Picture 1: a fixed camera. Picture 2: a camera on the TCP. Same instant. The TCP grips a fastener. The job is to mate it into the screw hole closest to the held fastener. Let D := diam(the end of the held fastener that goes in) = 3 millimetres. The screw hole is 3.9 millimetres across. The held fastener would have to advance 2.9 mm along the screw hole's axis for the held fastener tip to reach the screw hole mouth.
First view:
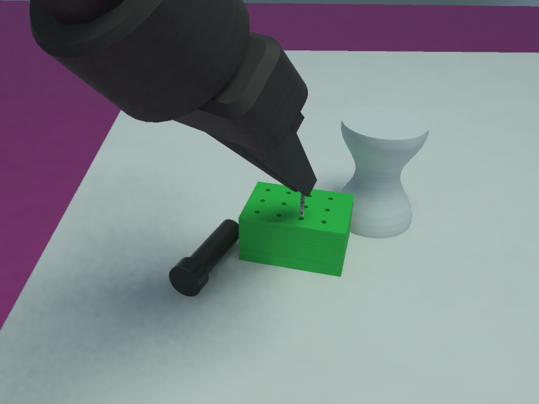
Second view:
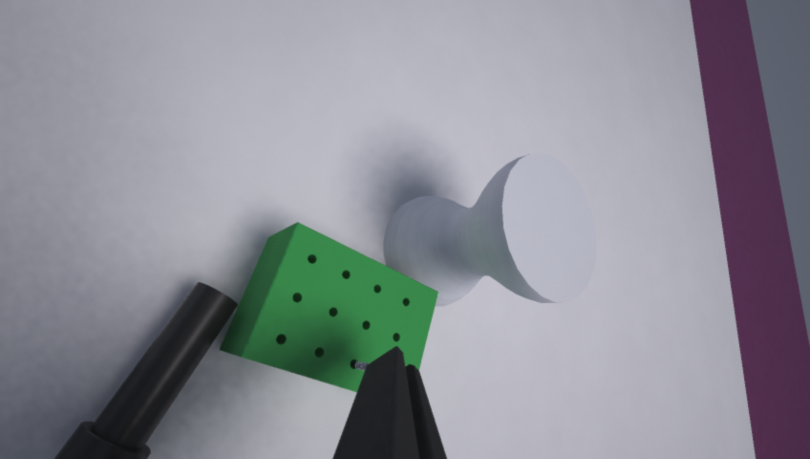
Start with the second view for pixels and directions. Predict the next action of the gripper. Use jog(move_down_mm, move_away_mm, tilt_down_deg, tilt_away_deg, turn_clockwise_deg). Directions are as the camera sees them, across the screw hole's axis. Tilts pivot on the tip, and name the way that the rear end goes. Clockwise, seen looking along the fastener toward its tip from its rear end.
jog(-0.1, -0.2, 0, 0, 0)
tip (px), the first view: (301, 215)
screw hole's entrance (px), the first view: (301, 218)
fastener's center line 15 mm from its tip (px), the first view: (302, 197)
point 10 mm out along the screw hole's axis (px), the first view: (301, 206)
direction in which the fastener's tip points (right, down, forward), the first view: [-0.02, 0.85, 0.53]
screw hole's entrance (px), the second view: (354, 364)
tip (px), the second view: (358, 365)
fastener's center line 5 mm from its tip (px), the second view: (364, 366)
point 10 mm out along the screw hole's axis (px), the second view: (366, 366)
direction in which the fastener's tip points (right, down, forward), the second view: [-0.56, 0.17, 0.81]
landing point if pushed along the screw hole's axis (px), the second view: (354, 364)
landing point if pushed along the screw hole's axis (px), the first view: (301, 218)
